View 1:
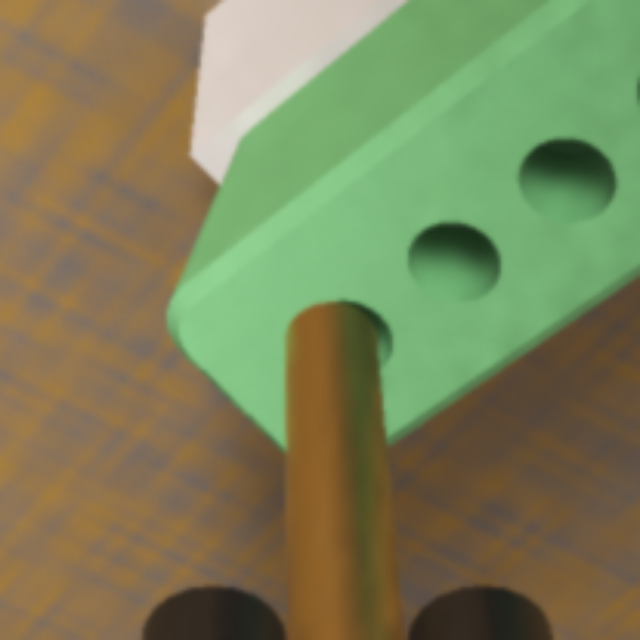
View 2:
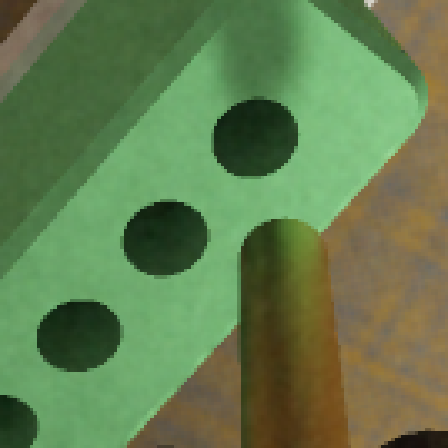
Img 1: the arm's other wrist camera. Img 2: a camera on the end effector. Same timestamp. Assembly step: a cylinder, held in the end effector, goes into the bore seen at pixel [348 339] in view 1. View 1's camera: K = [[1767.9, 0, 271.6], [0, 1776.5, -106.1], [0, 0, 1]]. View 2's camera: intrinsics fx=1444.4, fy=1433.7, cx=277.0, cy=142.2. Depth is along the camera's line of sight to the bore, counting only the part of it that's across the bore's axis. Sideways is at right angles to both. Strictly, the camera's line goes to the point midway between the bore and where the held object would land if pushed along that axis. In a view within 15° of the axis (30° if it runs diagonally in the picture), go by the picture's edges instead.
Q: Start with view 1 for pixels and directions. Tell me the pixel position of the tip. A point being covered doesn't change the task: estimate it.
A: [330, 336]
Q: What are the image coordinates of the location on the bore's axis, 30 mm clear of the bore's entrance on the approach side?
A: [302, 518]
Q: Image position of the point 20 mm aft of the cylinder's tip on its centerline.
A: [337, 463]
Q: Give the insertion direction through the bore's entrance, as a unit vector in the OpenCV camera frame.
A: [0.19, -0.36, 0.92]
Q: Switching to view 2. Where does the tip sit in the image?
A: [283, 252]
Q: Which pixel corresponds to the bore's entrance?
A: [255, 138]
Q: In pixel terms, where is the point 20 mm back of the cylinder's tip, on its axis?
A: [289, 351]
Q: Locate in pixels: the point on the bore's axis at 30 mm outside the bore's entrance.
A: [316, 264]
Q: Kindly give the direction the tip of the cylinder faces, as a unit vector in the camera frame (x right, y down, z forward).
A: [-0.03, -0.43, 0.90]
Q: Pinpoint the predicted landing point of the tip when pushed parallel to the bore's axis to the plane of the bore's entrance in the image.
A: [261, 203]
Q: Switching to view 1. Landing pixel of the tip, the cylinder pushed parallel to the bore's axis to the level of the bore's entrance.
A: [347, 273]
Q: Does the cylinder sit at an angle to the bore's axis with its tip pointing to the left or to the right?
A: Left
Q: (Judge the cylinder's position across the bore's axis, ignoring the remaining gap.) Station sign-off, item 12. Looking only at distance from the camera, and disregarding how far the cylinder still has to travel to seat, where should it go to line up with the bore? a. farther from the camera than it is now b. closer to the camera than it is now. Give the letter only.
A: a
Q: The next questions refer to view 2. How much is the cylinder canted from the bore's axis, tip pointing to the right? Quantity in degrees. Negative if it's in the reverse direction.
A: +10.1
